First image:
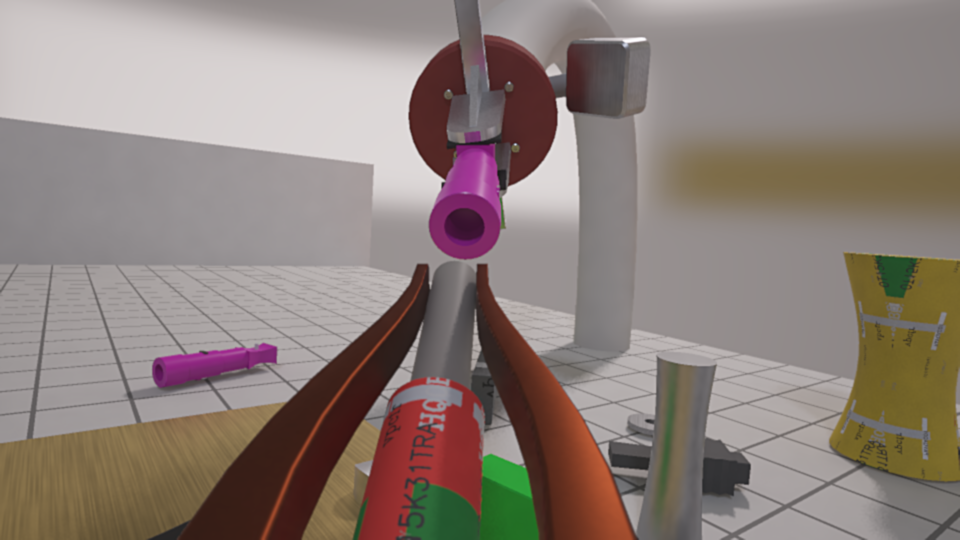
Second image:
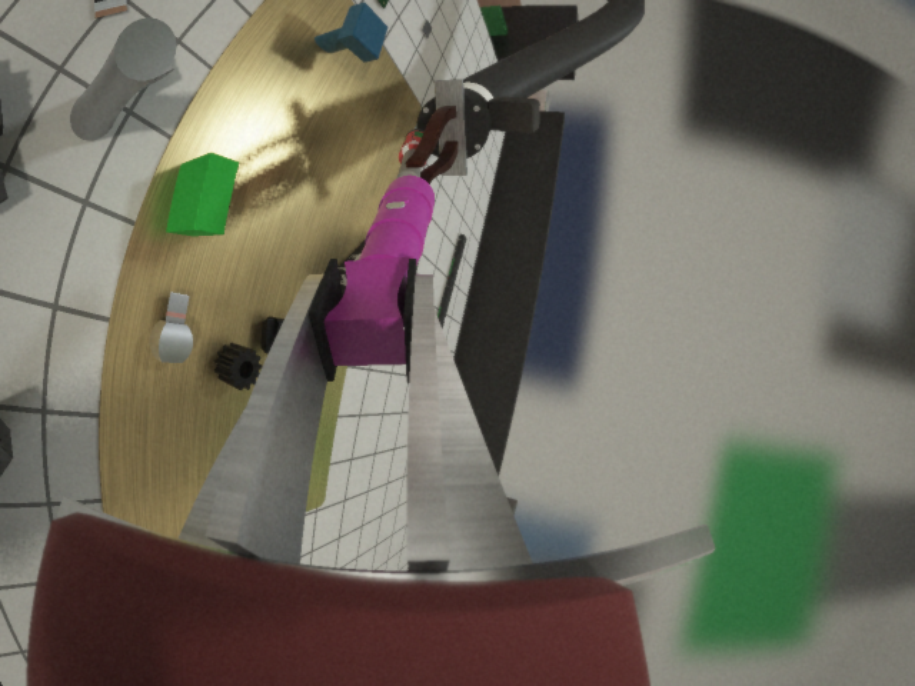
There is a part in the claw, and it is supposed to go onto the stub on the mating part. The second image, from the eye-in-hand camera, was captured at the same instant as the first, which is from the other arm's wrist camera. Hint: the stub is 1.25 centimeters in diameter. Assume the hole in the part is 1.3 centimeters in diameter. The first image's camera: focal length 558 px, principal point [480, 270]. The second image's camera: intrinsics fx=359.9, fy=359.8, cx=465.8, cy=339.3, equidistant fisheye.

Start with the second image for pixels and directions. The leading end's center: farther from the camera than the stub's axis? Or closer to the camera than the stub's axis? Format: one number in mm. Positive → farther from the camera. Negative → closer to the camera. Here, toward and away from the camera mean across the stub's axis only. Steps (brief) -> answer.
The second image: leading end at [409, 198], stub at [407, 182]
The first image: leading end at [464, 227], stub at [455, 278]
Let g be the gap along the axis, d the offset away from the second image's camera, and s the offset to the right in the second image
s ≈ 2.7 mm
In the second image it looks 7.3 mm out along the axis: 0.33 g + 0.95 d - 0.02 s = 7.3
In the first image it looks 16.6 mm out along the axis: 0.51 g - 0.36 d + 0.78 s = 16.6
Solving: g = 27.2 mm, d = -1.7 mm
Answer: -1.7
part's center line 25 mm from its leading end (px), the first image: [469, 201]
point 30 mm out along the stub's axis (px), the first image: [462, 232]
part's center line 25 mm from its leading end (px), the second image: [402, 221]
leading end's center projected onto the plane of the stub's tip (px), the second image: [413, 180]
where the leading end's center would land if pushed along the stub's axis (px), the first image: [458, 269]
